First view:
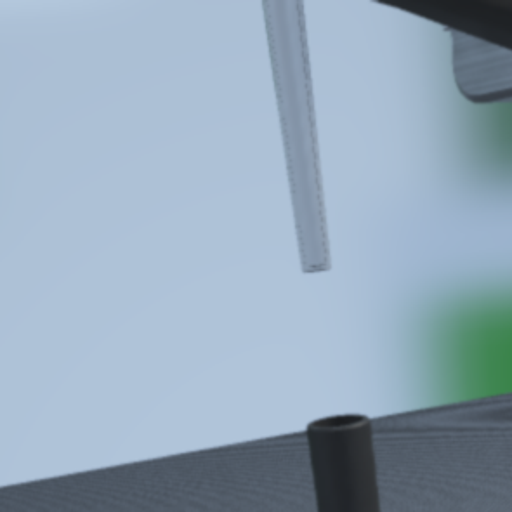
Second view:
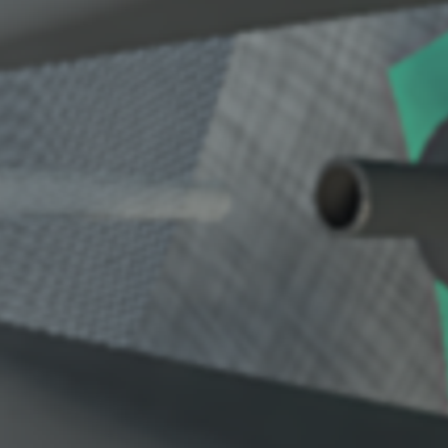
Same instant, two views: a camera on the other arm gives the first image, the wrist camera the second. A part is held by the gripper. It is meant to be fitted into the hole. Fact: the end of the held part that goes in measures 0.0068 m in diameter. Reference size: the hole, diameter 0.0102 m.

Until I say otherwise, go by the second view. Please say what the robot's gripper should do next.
It's lined up and straight, so guide it straight in.
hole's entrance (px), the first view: (337, 421)
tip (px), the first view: (316, 270)
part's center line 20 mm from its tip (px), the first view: (301, 149)
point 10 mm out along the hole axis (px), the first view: (331, 369)
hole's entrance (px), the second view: (338, 197)
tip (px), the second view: (218, 199)
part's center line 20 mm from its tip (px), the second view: (118, 197)
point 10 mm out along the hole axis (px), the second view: (301, 196)
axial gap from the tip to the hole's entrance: 28.1 mm
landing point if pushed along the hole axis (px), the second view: (333, 202)
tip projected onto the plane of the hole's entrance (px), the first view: (336, 422)
